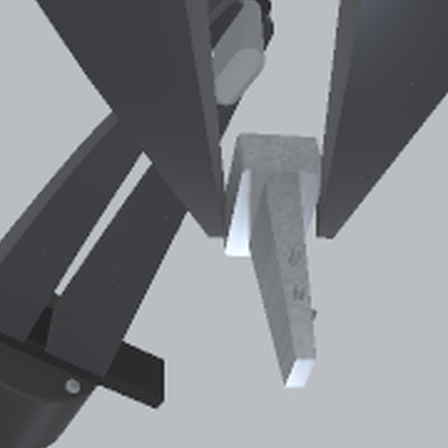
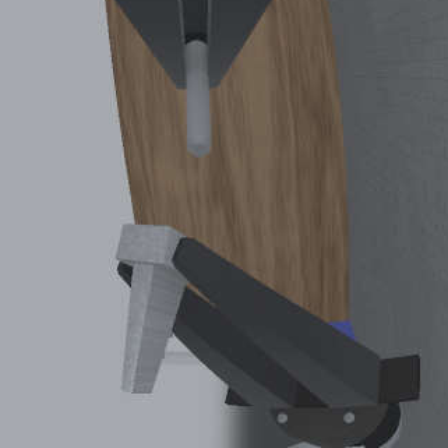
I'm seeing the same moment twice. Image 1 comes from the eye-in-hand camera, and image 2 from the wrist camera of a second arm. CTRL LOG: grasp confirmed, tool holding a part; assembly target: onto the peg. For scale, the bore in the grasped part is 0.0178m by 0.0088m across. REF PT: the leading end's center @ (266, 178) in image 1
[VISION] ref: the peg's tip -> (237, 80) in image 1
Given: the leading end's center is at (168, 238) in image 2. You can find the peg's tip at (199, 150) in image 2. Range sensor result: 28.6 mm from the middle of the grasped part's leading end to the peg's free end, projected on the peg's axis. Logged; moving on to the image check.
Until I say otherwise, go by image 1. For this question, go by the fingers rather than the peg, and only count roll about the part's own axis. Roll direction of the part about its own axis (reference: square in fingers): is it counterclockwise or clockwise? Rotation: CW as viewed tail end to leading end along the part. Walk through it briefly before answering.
Across its leading end, its midline runs from (228, 177) to (304, 180)
Square in the fingers, that would run from (227, 182) to (304, 175)
So it's rolled about 10° clockwise
So: clockwise
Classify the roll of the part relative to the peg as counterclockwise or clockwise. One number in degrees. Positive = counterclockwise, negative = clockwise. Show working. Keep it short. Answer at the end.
Across its leading end, its midline runs from (228, 177) to (304, 180)
Matched to the peg, that would run from (235, 165) to (296, 192)
So it's rolled about 27° counterclockwise
So: 27
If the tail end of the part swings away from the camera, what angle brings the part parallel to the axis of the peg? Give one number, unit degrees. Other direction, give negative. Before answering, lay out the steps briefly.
Leading end at (266, 178)
30 mm back along its center line: (287, 297)
If it were straight, that would be at (272, 274)
The difference has a component of 27.0 px farther from the camera
At about 4.21 px/mm, that's 27.0 / 4.21 = 6.4 mm
Its tail end leans asin(6.4 / 30) = 12° that way, so its leading end points closer to the camera
So: -12
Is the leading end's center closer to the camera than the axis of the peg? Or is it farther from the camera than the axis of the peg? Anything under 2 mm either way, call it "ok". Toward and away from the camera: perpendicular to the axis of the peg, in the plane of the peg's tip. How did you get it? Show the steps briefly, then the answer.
Image 1: leading end at (266, 178), peg at (237, 80)
Image 2: leading end at (168, 238), peg at (199, 150)
Let g be the gap along the axis, d the offset away from image 1's camera, and s the offset to the right in image 1
s ≈ 5.5 mm
In image 1 it looks 20.2 mm out along the axis: 0.44 g + 0.9 d - 0.03 s = 20.2
In image 2 it looks 25.6 mm out along the axis: 0.94 g - 0.27 d + 0.21 s = 25.6
Solving: g = 28.5 mm, d = 8.7 mm
So: farther
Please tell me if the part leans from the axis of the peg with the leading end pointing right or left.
left
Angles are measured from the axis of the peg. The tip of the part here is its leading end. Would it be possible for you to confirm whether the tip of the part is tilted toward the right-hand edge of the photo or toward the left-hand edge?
It is tilted toward the left-hand edge.
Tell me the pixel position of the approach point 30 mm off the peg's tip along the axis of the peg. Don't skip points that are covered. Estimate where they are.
(237, 146)
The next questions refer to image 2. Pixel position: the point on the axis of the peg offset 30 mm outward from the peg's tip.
(202, 244)
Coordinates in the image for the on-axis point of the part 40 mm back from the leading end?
(140, 372)
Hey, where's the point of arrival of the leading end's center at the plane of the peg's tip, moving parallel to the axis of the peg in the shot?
(167, 147)
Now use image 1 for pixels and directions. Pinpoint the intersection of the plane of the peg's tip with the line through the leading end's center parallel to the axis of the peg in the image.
(262, 112)
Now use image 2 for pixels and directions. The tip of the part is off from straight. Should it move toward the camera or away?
toward
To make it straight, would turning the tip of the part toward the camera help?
Yes
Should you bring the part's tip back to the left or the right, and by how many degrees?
The left, 12°
